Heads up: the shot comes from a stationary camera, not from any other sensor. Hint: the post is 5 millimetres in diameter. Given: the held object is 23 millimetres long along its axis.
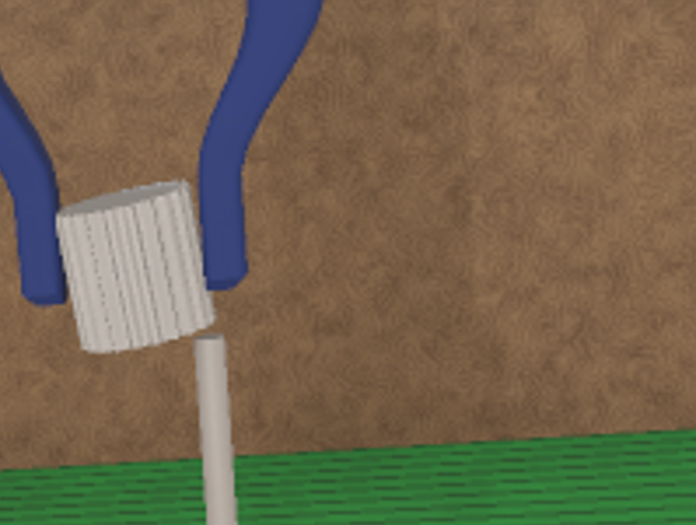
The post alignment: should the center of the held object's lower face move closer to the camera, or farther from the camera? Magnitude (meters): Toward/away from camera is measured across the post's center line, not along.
Can't tell exactly from this view: somewhere between 0.0070 m closer and 0.0060 m farther. I'd look again from closer, or from another side.
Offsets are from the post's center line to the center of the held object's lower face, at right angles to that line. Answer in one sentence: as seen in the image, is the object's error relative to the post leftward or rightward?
Its error is leftward.
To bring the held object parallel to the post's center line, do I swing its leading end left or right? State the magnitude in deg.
7° left
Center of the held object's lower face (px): (148, 333)
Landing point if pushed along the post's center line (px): (149, 342)
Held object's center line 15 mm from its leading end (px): (130, 245)
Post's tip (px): (209, 337)
